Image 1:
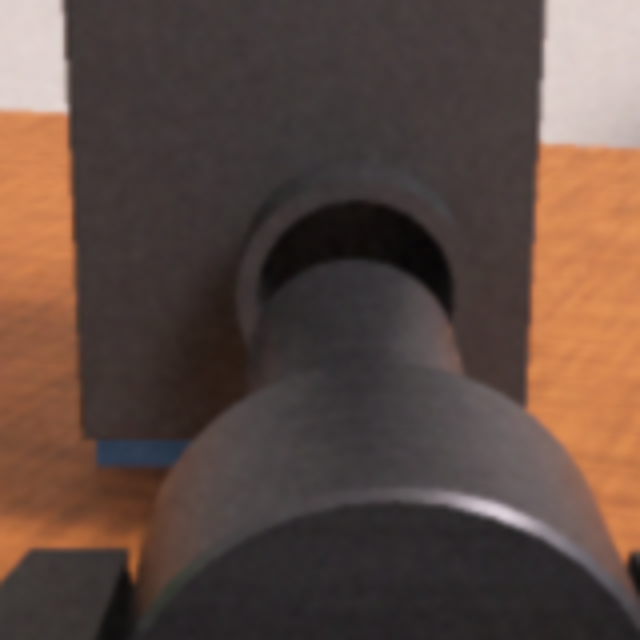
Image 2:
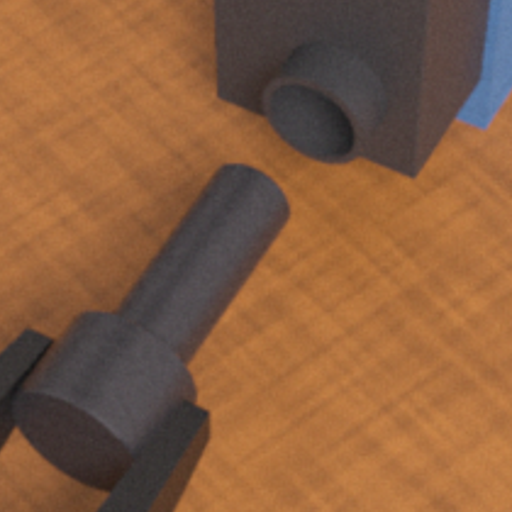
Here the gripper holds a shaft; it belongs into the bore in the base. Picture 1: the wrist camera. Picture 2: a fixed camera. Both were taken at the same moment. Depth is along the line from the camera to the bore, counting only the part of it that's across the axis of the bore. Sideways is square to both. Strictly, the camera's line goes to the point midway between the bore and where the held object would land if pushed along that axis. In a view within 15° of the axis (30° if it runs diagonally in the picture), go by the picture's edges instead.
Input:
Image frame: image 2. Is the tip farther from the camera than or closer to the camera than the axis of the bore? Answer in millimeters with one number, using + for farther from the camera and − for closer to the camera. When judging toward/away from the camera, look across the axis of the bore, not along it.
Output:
-0.4
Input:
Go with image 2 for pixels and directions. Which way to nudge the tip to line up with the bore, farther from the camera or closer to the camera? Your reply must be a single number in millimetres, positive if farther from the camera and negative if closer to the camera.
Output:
0.4
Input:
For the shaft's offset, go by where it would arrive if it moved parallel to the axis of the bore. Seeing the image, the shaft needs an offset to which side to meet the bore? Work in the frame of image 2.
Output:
The right
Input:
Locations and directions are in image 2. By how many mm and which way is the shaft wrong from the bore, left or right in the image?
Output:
1.3 mm left
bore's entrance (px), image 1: [355, 298]
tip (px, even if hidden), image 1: [351, 357]
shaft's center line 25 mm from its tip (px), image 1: [360, 454]
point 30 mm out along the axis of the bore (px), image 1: [365, 389]
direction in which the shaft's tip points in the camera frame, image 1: [0.03, -0.34, 0.94]
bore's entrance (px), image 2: [312, 121]
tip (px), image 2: [254, 192]
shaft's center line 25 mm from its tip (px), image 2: [193, 278]
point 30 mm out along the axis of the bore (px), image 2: [242, 220]
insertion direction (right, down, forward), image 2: [0.49, -0.75, 0.45]
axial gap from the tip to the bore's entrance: 23.2 mm
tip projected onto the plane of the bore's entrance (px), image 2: [308, 117]
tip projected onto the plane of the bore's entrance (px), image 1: [344, 290]
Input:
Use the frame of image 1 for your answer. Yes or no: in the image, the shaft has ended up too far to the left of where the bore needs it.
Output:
Yes
